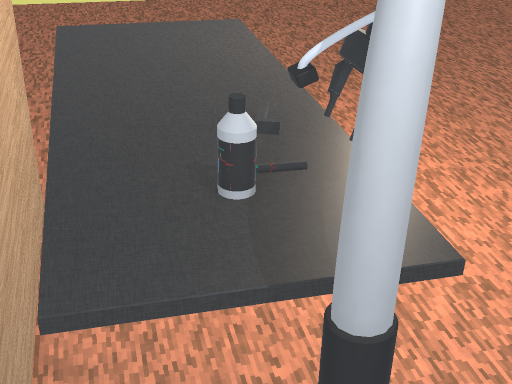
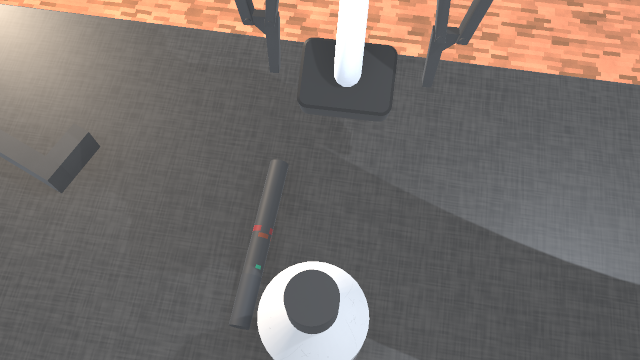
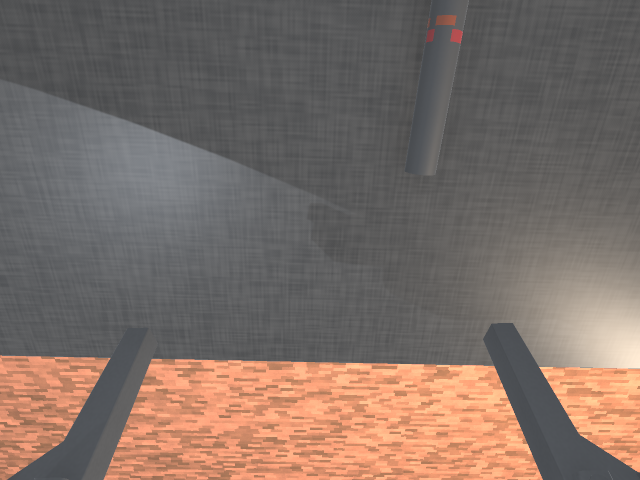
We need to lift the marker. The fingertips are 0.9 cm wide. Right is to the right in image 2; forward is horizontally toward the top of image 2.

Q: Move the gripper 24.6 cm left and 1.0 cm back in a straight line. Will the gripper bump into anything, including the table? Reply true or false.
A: false
